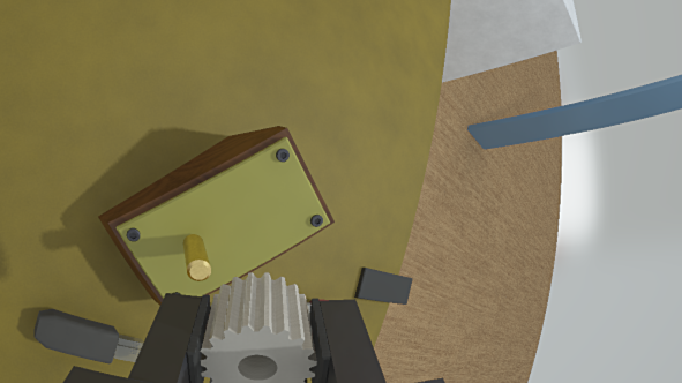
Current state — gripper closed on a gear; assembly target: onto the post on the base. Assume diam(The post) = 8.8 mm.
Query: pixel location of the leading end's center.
(259, 311)

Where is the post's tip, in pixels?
(199, 271)

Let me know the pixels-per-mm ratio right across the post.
2.8

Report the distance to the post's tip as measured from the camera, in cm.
14.2 cm

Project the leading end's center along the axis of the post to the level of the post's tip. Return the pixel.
(238, 266)

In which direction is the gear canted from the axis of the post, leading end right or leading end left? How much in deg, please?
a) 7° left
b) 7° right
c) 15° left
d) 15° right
d
